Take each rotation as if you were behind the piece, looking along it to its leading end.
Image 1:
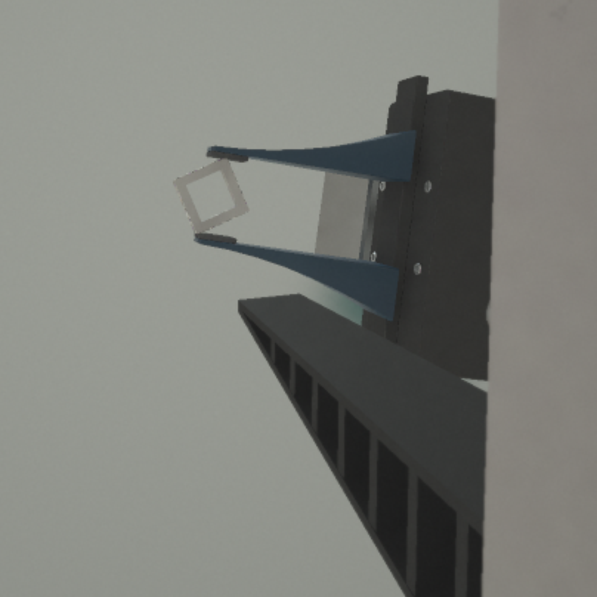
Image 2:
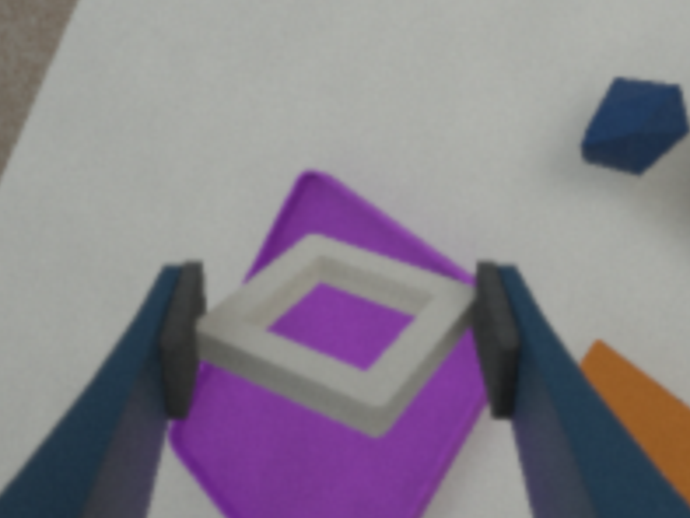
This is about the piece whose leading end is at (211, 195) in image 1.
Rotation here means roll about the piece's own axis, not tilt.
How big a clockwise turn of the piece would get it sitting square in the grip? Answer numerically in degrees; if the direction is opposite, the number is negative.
-32

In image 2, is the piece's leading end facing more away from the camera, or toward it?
away
